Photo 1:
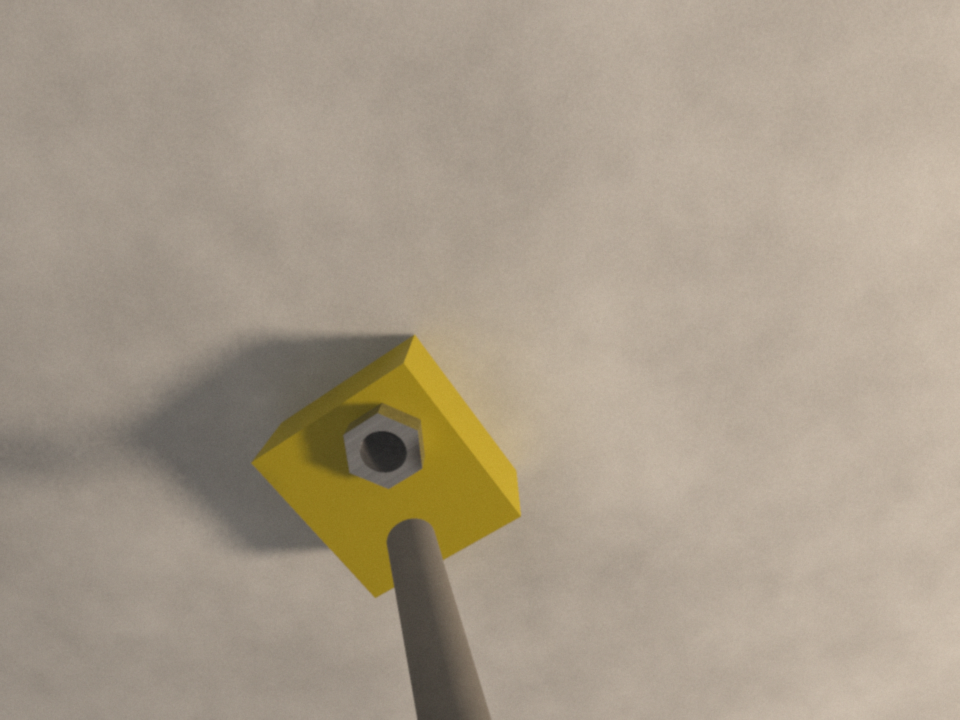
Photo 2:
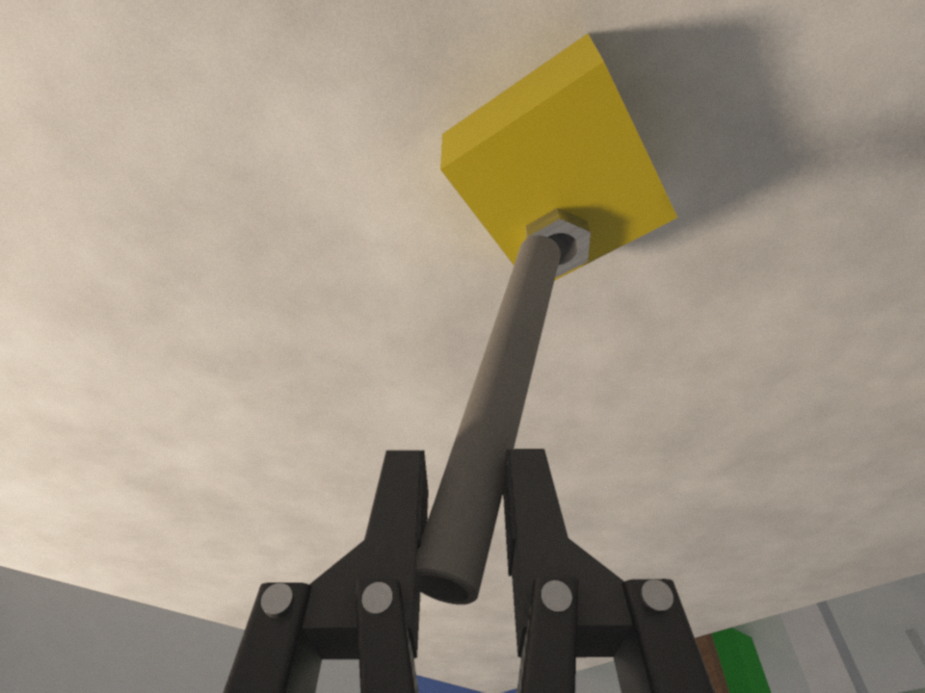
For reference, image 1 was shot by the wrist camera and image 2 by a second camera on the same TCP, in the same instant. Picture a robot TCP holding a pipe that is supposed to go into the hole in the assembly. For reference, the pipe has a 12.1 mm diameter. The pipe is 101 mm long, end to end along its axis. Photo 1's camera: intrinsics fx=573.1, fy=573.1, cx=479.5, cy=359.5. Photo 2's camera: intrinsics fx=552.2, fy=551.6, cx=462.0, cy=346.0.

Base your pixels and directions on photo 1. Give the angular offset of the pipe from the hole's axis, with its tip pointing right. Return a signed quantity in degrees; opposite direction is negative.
-15
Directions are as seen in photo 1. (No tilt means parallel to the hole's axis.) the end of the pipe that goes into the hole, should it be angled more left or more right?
right
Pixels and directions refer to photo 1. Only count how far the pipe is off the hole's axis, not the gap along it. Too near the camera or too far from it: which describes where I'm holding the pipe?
Too far from it.
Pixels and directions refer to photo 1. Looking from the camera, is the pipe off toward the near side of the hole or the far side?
Far side
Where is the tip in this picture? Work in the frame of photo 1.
[411, 539]
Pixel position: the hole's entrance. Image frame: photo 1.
[383, 452]
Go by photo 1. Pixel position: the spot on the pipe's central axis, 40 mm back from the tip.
[442, 671]
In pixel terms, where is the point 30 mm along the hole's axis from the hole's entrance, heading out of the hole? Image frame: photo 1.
[361, 516]
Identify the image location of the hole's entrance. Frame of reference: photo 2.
[558, 249]
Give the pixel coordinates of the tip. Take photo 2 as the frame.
[539, 253]
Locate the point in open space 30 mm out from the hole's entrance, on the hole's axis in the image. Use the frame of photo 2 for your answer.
[571, 306]
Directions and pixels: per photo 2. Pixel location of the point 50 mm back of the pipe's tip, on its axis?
[505, 372]
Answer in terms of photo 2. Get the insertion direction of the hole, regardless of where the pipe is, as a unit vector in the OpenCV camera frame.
[-0.01, -0.70, 0.72]
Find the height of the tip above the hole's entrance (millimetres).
20.8 mm
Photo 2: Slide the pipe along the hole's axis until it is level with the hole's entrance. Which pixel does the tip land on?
[533, 215]
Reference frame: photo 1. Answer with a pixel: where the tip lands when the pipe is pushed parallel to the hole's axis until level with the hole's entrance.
[419, 492]
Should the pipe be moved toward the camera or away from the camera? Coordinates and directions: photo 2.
away from the camera
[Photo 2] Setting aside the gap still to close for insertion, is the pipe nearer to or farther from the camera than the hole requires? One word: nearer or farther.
nearer
